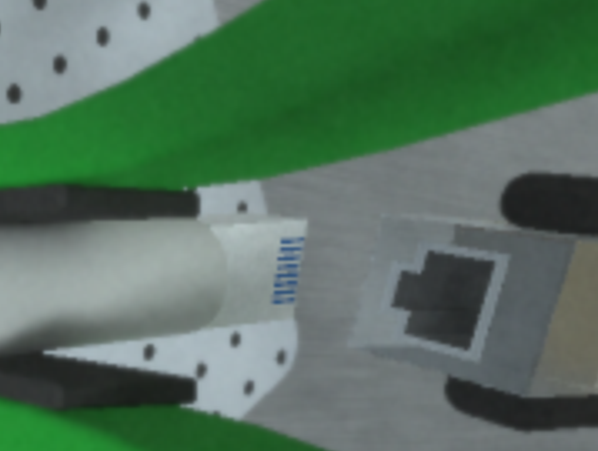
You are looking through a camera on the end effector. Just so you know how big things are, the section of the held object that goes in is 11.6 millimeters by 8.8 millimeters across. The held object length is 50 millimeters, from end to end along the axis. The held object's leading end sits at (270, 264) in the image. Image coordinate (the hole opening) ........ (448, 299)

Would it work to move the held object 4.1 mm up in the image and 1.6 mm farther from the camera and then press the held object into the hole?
Not yet. That move goes the wrong way. Swing the held object's back end 4.8 deg up in the image, pivoting on its tip. Twist it 2.4 deg clockwise, as seen from its back end. Shift the held object 4.1 mm down in the image and 1.6 mm farther from the camera. Then slide it straight in.
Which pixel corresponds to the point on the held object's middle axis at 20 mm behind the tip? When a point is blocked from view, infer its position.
(139, 276)
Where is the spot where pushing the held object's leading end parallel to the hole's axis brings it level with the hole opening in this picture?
(463, 268)
